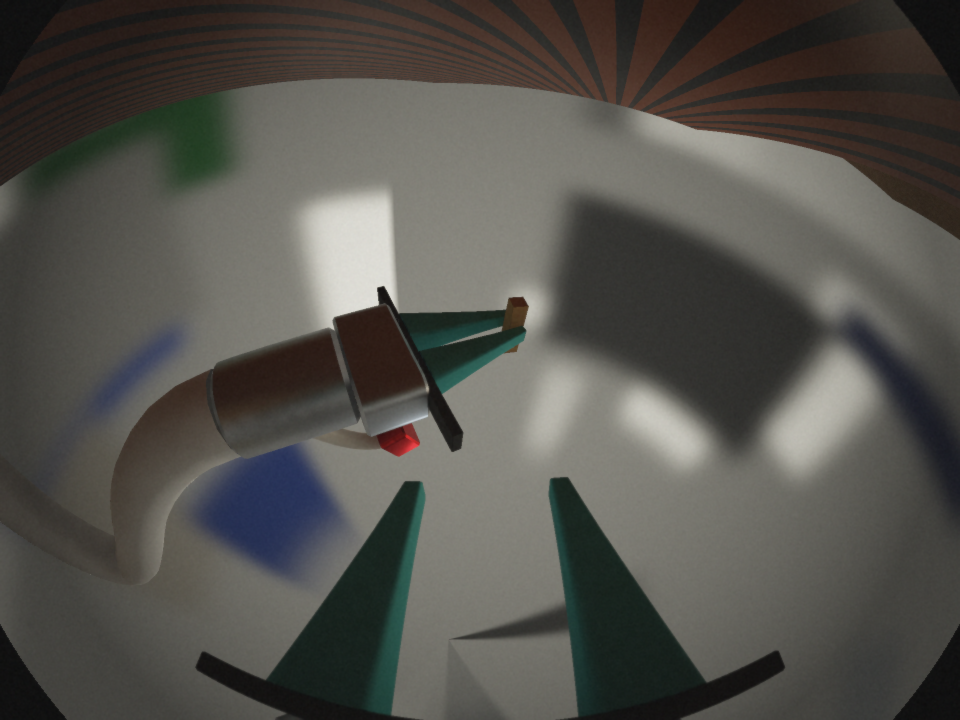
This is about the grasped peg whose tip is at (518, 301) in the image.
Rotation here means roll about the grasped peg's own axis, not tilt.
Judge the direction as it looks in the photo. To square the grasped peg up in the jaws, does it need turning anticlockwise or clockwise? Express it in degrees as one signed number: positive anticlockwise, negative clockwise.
12.9
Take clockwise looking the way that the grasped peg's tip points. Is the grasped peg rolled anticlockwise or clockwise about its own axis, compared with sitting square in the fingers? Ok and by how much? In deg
12.9° anticlockwise
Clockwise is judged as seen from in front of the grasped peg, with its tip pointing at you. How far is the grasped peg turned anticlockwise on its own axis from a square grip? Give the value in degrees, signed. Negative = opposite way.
-12.9
